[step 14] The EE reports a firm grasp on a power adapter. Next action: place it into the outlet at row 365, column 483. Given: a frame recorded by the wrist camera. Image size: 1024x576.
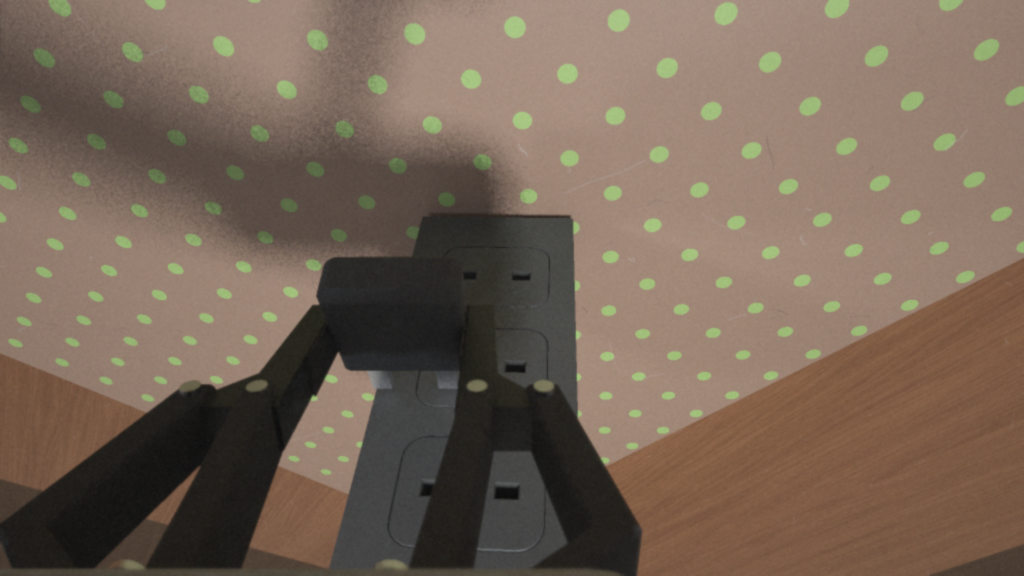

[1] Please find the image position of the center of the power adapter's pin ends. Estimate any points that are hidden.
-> [416, 384]

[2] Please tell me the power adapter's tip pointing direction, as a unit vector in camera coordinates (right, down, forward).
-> [0.00, 0.63, 0.78]

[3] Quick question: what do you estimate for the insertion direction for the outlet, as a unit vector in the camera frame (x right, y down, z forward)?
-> [0.03, 0.72, 0.69]

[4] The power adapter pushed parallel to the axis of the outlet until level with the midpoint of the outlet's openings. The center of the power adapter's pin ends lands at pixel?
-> [417, 387]

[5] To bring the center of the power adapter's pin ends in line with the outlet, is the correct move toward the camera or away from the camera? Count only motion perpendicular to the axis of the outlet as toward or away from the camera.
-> away

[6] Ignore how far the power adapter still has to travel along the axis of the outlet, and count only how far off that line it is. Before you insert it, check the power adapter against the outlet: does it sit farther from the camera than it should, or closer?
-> Closer

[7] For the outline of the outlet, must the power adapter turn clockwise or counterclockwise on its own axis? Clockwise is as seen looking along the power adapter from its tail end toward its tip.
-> clockwise

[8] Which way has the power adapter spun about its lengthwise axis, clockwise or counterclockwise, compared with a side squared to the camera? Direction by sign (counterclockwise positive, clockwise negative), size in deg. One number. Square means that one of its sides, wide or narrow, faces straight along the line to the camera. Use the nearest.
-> -17

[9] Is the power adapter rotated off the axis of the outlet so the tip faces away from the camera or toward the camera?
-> away

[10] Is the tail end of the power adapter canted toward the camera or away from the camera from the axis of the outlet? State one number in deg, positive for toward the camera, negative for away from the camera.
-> +7
